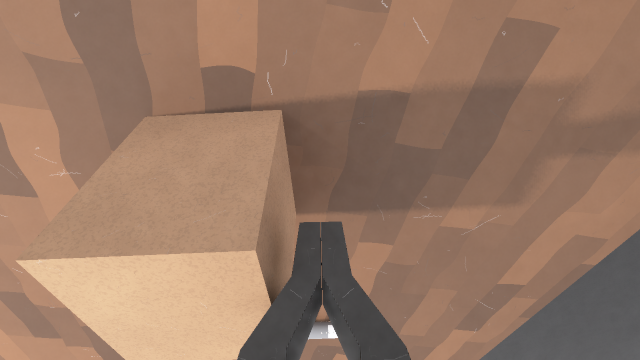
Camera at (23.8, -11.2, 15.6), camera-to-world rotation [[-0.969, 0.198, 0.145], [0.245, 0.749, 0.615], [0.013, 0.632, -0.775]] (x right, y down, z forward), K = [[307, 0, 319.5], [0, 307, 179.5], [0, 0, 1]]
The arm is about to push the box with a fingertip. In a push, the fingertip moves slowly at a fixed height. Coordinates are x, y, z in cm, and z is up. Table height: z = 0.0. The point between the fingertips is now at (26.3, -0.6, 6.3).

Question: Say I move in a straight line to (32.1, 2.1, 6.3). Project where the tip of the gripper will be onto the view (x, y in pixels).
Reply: (228, 287)

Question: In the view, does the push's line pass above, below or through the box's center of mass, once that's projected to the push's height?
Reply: Below it

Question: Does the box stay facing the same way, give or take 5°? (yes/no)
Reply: no

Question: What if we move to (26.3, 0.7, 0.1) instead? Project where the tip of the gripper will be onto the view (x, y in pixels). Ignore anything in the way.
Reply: (324, 174)
